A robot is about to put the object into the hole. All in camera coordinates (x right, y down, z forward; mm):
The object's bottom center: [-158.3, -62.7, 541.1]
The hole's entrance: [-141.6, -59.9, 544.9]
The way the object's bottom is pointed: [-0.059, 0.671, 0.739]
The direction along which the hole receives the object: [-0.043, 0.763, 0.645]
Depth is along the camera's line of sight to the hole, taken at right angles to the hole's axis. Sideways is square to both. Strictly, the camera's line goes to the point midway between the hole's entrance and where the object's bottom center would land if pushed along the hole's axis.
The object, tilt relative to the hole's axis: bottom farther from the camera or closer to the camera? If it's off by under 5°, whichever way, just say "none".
farther
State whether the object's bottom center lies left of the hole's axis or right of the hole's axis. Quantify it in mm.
left, 16.4 mm
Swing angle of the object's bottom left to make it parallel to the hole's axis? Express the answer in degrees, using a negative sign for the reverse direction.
+1
